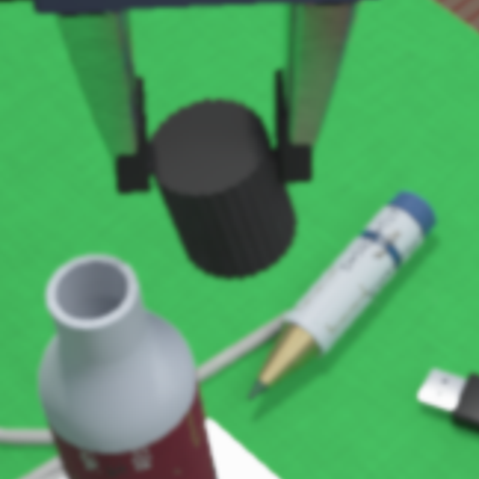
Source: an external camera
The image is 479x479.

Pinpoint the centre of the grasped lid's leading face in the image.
(240, 232)

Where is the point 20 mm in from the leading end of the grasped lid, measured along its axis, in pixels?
(219, 176)

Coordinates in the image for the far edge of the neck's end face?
(84, 255)

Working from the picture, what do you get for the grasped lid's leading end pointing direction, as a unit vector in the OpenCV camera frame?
[0.07, 0.60, 0.80]

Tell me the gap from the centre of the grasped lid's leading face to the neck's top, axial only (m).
0.009 m

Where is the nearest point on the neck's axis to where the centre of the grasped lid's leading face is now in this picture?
(85, 267)

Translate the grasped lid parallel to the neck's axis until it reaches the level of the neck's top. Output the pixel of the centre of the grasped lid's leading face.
(244, 255)

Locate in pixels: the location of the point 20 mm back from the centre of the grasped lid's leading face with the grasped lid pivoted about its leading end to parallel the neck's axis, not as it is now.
(230, 175)

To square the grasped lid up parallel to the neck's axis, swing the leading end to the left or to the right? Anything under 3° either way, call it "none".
left

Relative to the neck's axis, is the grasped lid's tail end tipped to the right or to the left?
left

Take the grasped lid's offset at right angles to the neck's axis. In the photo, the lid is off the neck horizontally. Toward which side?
The right side
